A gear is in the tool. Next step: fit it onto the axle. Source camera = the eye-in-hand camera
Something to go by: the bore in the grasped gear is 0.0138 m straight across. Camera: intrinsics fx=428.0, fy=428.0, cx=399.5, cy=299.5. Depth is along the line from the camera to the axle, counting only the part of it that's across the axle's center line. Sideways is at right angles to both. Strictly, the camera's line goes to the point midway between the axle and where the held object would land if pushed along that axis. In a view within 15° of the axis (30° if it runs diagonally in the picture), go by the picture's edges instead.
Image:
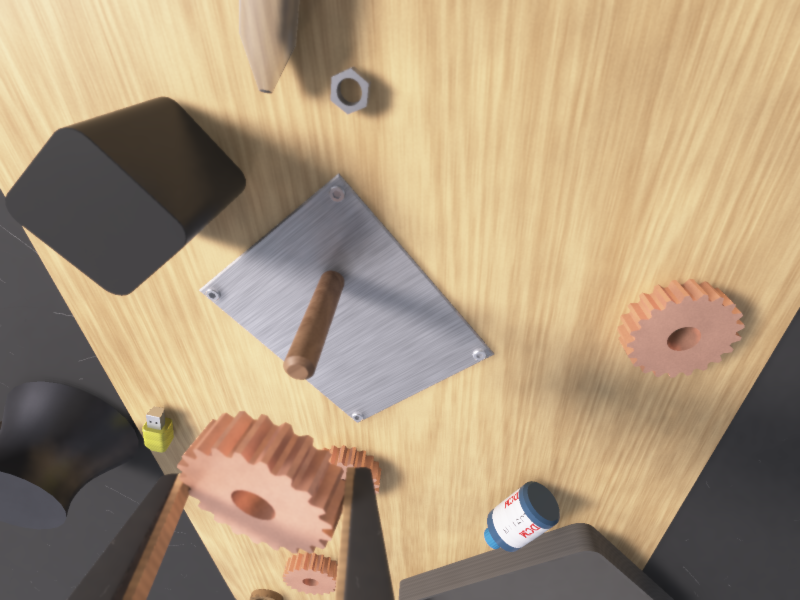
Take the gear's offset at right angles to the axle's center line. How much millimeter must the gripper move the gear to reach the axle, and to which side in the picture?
4.0 mm to the left
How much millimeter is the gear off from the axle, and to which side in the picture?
4.0 mm to the right
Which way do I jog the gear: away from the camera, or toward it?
toward
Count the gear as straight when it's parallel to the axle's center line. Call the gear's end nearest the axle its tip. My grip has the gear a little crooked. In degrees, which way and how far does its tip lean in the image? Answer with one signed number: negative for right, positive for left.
-11°
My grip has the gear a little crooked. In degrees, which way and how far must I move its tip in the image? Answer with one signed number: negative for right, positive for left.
11°
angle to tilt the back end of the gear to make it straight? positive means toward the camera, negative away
+4°
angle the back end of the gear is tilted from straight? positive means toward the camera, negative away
-4°
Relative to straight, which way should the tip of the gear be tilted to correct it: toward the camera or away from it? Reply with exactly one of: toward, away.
away
